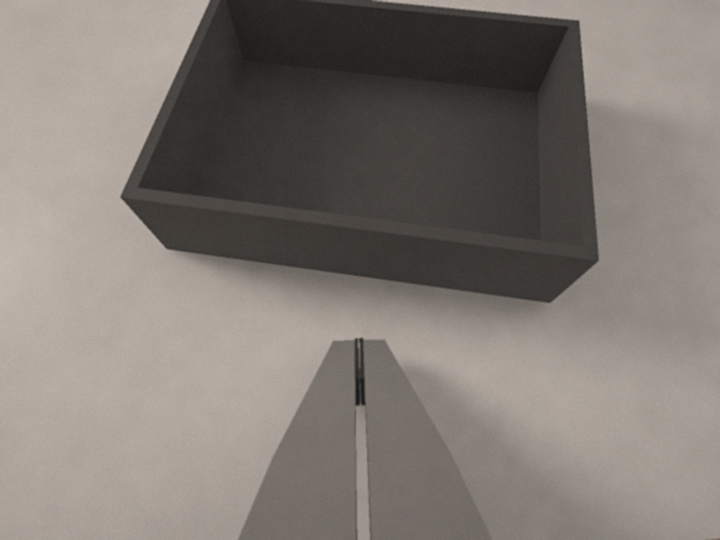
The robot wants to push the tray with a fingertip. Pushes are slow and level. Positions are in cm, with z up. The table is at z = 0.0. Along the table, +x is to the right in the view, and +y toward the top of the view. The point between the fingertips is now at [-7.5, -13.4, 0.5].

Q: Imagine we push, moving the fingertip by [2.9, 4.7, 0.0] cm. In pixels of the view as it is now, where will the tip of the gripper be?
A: [437, 223]

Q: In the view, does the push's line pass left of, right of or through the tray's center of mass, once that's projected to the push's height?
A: Right of it

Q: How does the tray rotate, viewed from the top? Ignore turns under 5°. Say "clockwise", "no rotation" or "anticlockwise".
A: anticlockwise
